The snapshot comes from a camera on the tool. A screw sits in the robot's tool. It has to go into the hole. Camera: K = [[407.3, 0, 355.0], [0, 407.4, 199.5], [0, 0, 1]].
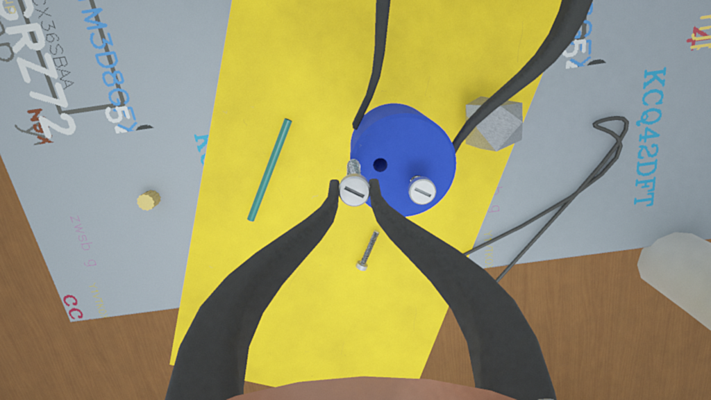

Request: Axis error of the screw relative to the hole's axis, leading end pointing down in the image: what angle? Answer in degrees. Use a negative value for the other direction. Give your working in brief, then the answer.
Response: Leading end at [353, 165]
30 mm back along its center line: [354, 183]
If it were straight, that would be at [353, 183]
The difference has a component of 0.2 px up in the image
At about 2.5 px/mm, that's 0.2 / 2.5 = 0.1 mm
Its back end leans asin(0.1 / 30) = 0° that way
=> 0
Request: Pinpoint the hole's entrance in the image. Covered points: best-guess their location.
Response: [380, 165]
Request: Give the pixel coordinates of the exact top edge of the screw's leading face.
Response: [353, 159]
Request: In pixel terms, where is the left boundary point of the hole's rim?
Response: [372, 165]
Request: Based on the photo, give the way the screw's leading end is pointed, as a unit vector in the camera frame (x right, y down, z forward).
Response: [-0.01, -0.31, 0.95]
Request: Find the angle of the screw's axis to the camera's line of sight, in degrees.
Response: 13°
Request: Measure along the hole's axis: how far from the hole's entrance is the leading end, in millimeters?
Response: Unclear from nearly end-on: about 0 to 3 mm. A look from the side would help.
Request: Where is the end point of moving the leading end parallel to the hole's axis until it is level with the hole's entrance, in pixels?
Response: [353, 165]
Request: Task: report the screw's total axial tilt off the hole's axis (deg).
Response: 0°
